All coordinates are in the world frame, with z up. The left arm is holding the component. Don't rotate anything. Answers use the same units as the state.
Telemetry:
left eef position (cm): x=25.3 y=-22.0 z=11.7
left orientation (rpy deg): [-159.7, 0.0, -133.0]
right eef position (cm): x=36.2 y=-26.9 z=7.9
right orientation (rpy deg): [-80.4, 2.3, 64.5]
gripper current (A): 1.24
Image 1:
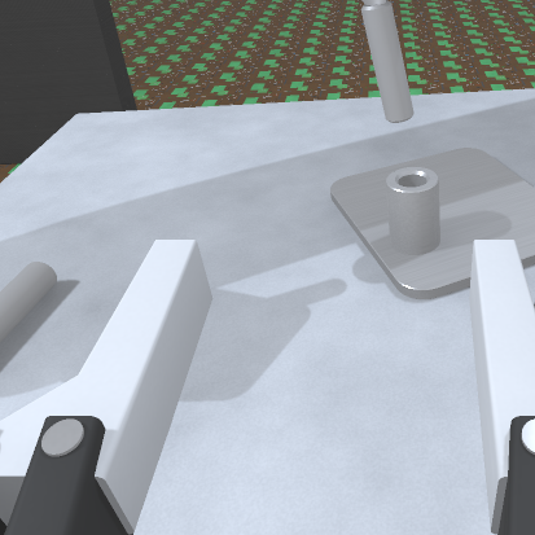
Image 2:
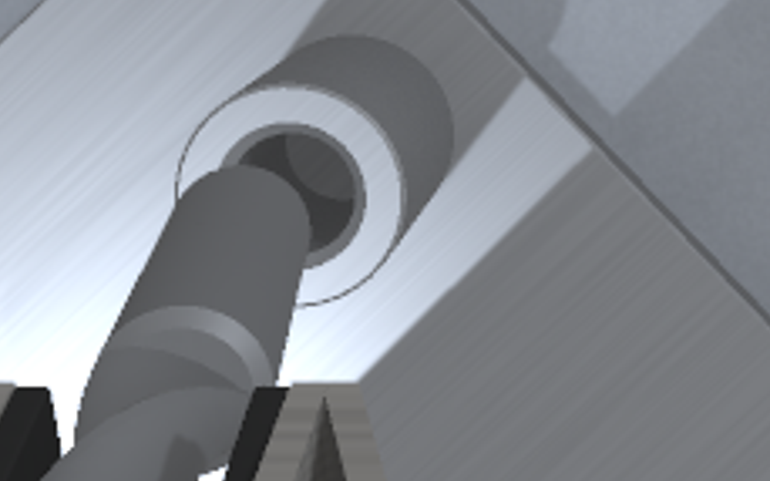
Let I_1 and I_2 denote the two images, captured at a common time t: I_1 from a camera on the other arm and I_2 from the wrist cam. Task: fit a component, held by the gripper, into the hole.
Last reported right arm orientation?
[-80.4, 2.3, 64.5]
